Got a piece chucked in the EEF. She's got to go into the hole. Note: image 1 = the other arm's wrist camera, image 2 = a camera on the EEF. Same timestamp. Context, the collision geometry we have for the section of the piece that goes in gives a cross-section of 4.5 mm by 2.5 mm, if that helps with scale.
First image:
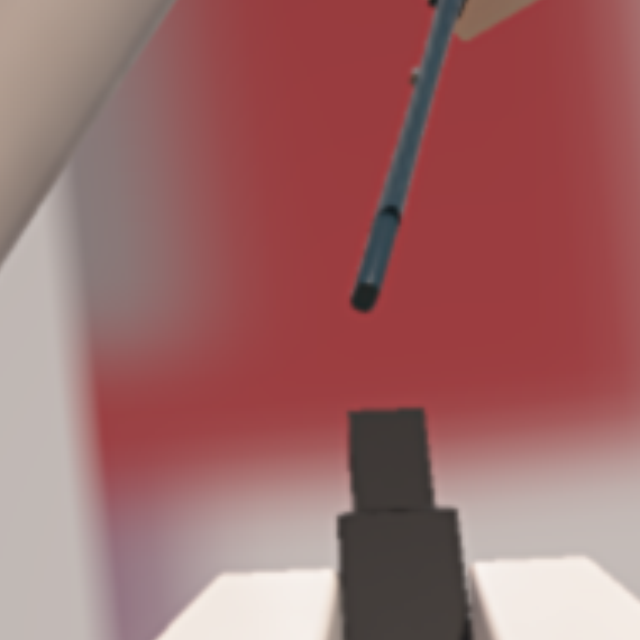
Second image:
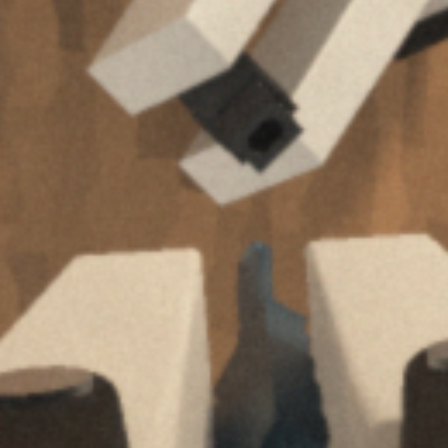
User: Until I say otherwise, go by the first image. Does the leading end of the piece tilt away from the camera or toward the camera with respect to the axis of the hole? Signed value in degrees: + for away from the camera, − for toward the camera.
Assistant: -1

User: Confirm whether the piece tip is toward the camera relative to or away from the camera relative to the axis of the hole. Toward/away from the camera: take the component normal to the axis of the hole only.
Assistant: away

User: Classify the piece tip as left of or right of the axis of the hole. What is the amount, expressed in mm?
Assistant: 0.7 mm left

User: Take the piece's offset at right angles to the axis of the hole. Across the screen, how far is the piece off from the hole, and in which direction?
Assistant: 0.7 mm to the left

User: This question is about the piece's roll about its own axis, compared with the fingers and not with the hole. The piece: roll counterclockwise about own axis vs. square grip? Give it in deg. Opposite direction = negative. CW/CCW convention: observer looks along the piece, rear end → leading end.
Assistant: -32

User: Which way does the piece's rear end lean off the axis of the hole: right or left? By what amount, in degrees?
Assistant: 16 deg right

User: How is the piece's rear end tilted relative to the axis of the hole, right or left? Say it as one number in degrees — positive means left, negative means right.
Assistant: -16
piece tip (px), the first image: (364, 297)
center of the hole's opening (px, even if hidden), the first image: (386, 440)
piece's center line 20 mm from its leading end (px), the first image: (405, 156)
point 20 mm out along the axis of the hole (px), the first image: (368, 260)
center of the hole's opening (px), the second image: (266, 136)
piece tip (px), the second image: (252, 259)
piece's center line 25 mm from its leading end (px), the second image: (255, 299)
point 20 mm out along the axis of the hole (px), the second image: (303, 182)
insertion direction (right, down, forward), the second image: [-0.30, -0.37, 0.88]
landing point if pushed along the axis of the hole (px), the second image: (211, 193)
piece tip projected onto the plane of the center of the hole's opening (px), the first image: (384, 513)
